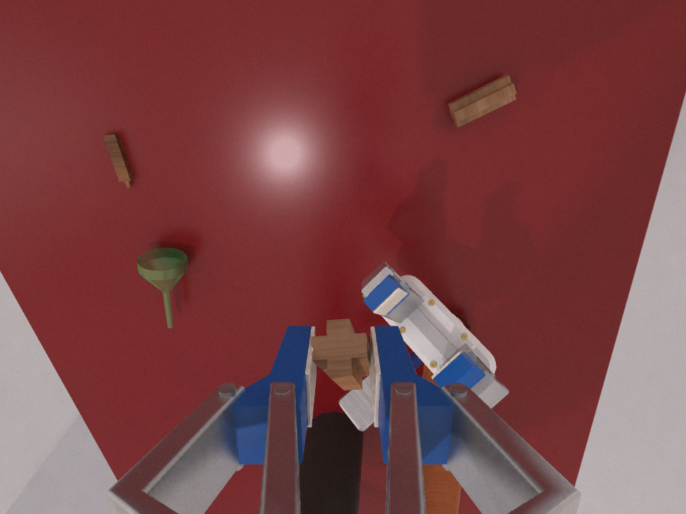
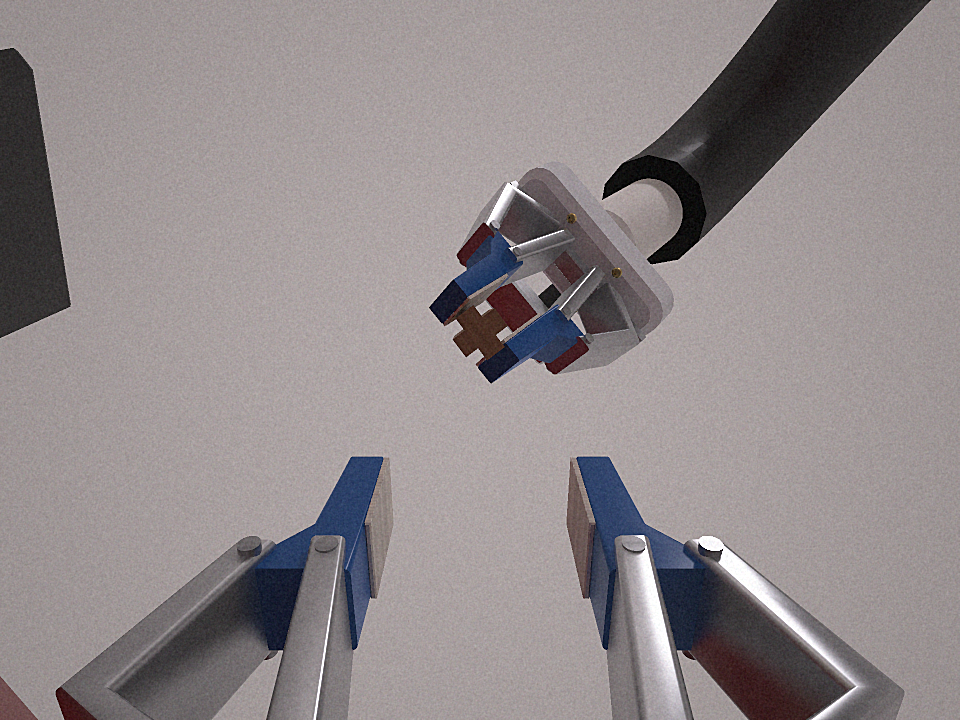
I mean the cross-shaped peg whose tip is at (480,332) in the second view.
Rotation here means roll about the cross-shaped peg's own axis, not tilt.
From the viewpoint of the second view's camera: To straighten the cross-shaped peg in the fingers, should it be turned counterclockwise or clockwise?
Counterclockwise

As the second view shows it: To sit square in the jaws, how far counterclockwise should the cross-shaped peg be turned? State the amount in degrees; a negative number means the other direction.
2

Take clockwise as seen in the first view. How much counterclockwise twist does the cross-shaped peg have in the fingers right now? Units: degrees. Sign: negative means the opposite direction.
2
